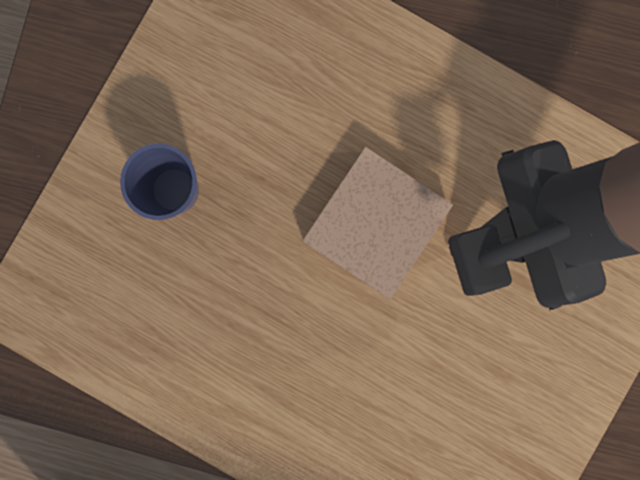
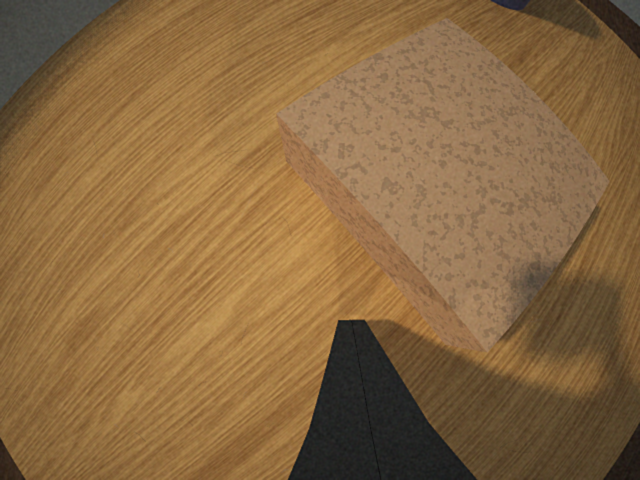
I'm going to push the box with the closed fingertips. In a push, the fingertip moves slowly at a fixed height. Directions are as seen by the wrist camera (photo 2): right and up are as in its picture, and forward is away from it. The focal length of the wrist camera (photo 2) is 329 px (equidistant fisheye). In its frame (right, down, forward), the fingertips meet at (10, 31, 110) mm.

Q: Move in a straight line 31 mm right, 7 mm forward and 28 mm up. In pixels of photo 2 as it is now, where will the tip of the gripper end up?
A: (433, 249)

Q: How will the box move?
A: It slides, and turns counterclockwise by about 10° (seen from above).

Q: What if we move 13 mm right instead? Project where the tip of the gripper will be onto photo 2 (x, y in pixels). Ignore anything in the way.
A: (387, 330)
